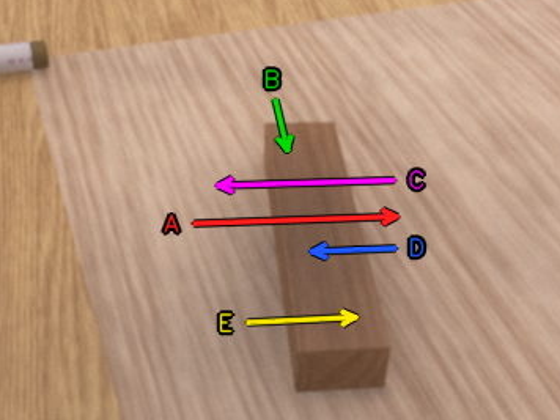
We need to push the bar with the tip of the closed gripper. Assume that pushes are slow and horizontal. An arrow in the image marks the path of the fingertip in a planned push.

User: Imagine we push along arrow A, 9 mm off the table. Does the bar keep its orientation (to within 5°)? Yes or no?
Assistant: No
